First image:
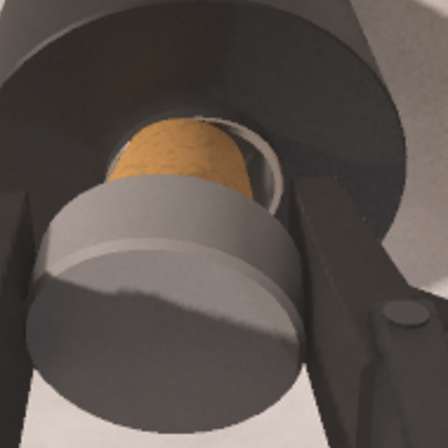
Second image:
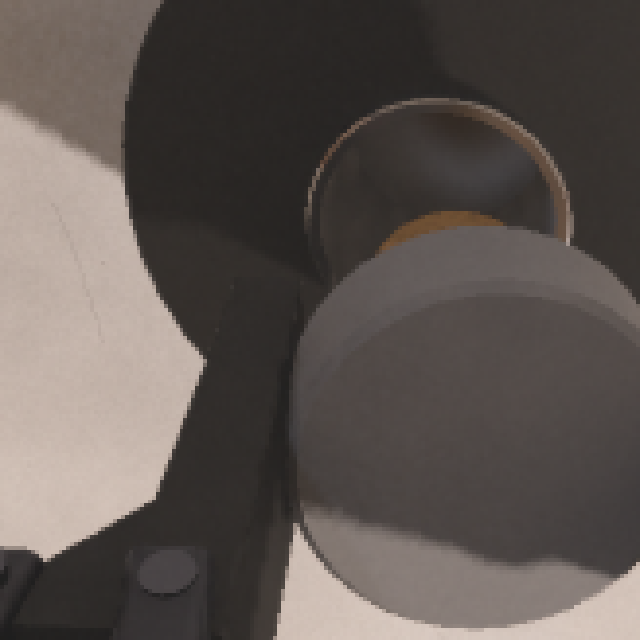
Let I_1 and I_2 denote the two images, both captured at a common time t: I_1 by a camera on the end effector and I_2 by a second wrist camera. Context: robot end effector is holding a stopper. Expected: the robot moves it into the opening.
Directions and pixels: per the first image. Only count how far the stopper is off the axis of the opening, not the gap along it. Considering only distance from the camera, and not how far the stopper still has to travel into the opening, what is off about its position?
It is too close to the camera
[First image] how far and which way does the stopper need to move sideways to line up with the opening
1.6 mm right
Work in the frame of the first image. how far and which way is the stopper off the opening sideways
1.6 mm left
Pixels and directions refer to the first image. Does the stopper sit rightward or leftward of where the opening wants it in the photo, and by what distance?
Leftward, 1.6 mm
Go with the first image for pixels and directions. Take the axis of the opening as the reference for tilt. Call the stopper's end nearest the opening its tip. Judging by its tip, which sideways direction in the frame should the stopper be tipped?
Left
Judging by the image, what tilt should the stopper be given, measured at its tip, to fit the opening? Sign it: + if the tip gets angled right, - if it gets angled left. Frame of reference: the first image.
-7°
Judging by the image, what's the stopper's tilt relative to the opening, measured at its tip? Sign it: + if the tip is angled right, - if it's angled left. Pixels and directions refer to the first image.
7°
